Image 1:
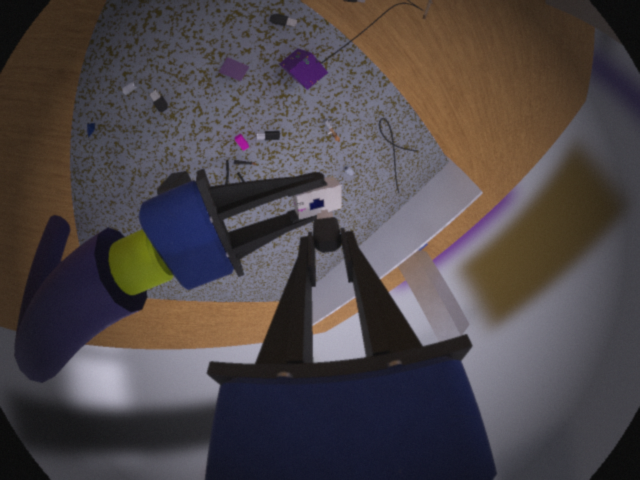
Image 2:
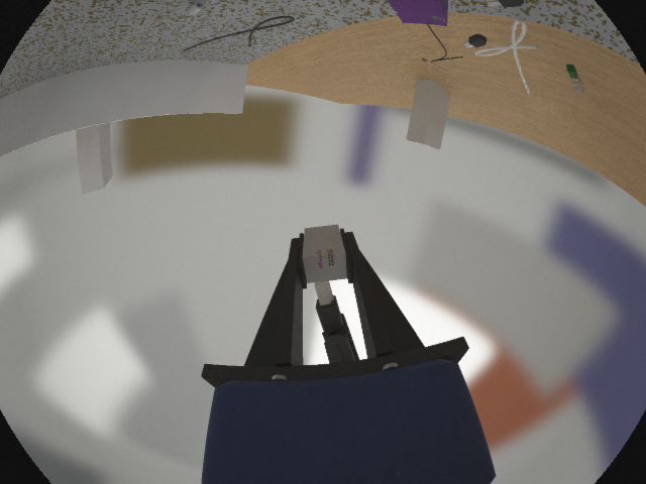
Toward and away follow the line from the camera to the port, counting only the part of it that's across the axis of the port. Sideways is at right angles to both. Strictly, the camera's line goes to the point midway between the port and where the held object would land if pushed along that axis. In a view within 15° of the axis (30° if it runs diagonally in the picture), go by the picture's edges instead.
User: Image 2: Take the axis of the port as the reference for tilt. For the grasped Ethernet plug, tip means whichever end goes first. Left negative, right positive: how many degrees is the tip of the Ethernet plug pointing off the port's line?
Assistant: -8°

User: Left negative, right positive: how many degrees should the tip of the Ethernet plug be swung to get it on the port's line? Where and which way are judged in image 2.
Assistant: 8°

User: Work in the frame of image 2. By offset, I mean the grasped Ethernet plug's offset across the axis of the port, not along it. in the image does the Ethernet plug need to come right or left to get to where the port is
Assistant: right

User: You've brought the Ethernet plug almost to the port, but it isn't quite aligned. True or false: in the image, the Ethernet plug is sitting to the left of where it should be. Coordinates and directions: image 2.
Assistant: True

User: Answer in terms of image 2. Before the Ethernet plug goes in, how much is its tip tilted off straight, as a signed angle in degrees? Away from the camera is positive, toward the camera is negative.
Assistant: +18°

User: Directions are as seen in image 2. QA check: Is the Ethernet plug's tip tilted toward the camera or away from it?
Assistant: The tip is tilted 18° away from the camera.

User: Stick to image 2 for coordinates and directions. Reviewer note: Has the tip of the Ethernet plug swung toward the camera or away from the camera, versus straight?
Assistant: The tip has swung 18° away from the camera.

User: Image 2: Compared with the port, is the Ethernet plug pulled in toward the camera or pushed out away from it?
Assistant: Pushed out

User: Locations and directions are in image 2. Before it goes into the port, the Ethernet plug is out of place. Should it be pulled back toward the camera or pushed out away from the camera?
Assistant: Pulled back
